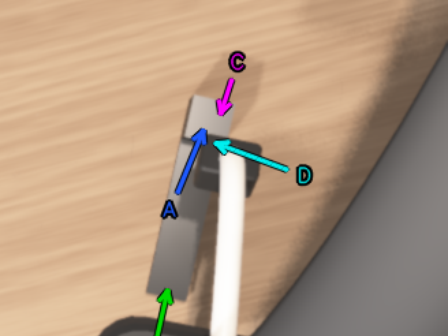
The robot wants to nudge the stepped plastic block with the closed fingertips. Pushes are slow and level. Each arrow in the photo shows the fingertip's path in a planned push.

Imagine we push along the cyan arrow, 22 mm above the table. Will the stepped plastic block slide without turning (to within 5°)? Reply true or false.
false

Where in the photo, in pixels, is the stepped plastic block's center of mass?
(194, 172)

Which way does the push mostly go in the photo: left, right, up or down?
left
